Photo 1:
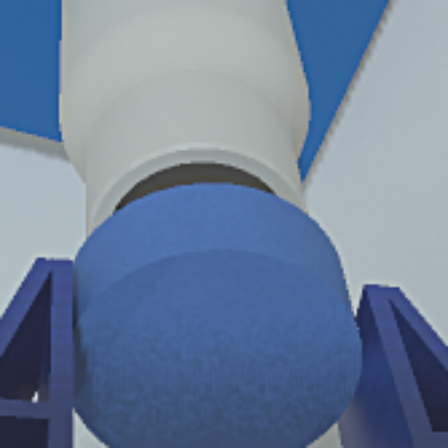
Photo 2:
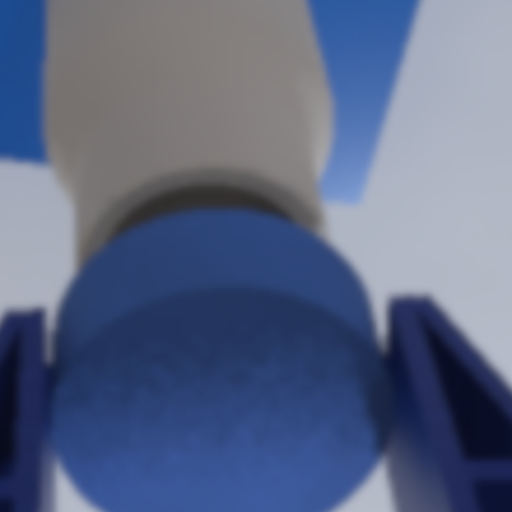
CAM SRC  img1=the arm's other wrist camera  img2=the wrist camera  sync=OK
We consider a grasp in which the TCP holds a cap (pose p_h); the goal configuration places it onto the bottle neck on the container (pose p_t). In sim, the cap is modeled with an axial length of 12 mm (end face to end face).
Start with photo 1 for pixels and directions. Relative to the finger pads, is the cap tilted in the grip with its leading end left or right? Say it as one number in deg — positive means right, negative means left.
0
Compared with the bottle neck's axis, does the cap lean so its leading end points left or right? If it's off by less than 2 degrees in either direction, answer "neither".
neither
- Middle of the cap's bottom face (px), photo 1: (204, 297)
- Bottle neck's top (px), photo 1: (198, 238)
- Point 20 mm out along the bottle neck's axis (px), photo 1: (211, 352)
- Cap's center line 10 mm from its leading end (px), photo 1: (211, 357)
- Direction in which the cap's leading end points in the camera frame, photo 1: [-0.01, -0.55, 0.84]
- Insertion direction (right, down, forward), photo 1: [-0.01, -0.55, 0.84]
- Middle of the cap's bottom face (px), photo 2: (212, 339)
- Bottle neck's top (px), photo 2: (204, 272)
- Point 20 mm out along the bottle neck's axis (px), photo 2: (219, 403)
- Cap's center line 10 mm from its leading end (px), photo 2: (220, 409)
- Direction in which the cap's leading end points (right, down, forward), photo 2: [-0.01, -0.55, 0.84]
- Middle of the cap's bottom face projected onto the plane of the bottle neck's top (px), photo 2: (205, 272)
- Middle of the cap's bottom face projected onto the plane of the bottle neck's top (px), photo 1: (197, 238)
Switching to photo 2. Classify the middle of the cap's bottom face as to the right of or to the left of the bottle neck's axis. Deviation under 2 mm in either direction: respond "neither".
neither
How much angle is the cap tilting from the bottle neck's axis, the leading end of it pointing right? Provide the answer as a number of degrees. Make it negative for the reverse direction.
0
